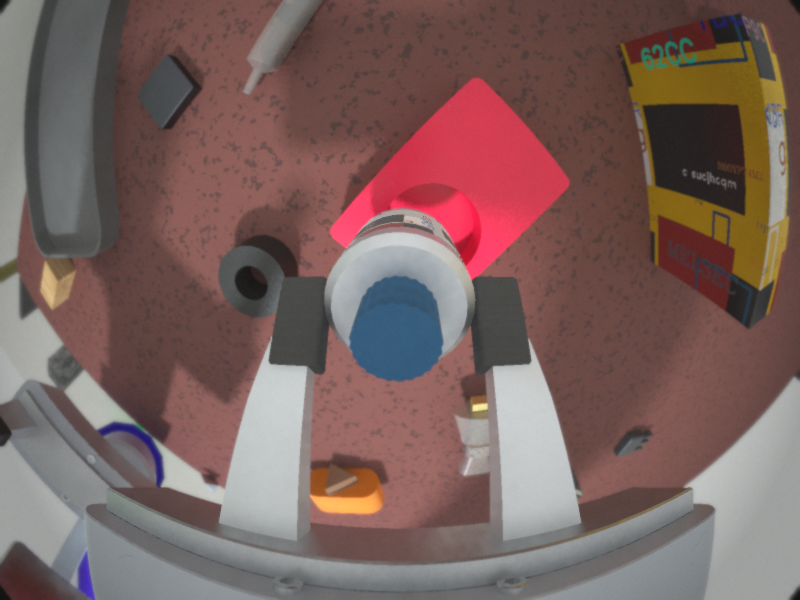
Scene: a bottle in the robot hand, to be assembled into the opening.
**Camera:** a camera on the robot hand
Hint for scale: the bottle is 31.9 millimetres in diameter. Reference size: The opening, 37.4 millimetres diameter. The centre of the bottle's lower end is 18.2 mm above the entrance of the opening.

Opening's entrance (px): (431, 233)
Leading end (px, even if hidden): (403, 257)
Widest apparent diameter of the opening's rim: 100 px
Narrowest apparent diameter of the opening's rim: 96 px
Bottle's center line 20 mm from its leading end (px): (401, 281)
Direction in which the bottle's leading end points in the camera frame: [0.03, -0.43, 0.90]
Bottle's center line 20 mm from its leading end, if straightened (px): (404, 283)
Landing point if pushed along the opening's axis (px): (402, 241)

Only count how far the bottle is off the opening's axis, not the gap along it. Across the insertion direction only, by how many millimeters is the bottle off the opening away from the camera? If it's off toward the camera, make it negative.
+0.7 mm

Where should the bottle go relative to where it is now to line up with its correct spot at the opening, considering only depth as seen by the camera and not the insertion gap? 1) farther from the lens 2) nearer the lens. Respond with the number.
2

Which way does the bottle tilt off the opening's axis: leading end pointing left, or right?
Right

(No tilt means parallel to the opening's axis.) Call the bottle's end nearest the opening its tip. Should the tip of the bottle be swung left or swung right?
It should be swung left.

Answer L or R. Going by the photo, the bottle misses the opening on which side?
L

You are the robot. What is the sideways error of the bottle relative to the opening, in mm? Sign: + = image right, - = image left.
-11.1 mm

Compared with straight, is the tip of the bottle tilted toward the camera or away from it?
The tip is tilted 2° away from the camera.
